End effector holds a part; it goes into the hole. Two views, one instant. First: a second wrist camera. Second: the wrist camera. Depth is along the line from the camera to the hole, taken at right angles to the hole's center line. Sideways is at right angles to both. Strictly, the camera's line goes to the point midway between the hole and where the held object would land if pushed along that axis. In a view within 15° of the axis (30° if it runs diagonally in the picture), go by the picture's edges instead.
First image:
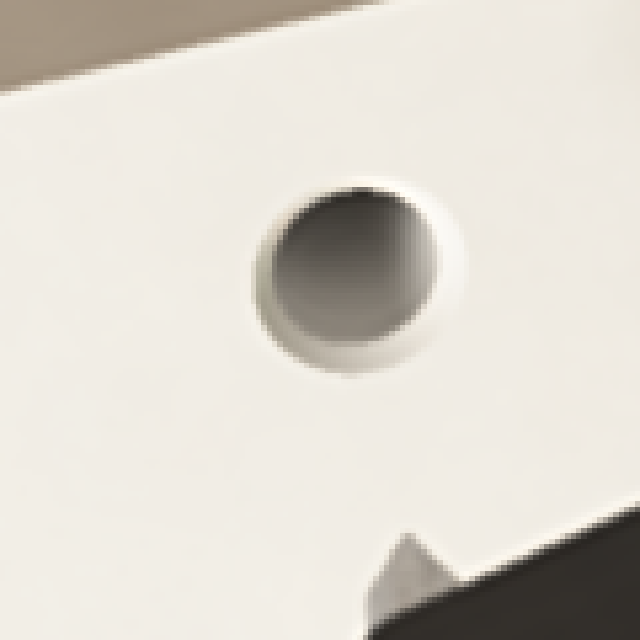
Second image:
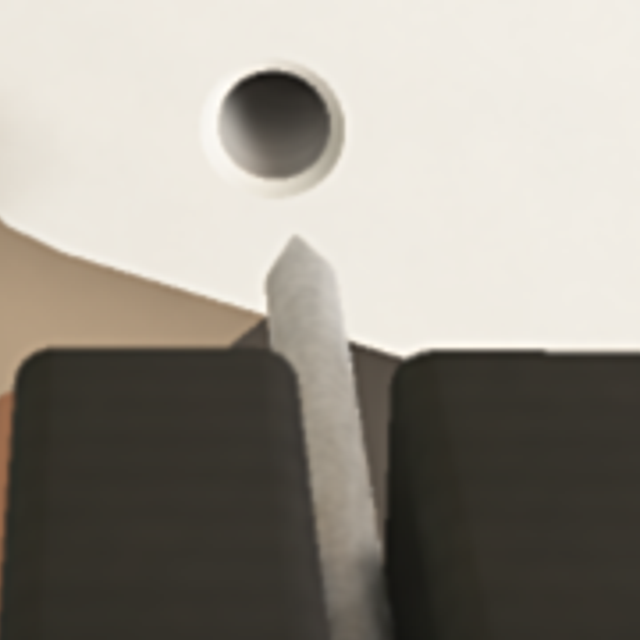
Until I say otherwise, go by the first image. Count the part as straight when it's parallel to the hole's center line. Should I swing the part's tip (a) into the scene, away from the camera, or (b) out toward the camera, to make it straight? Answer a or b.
b

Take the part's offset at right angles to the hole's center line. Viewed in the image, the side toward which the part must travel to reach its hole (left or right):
Right

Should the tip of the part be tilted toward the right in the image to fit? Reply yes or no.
no
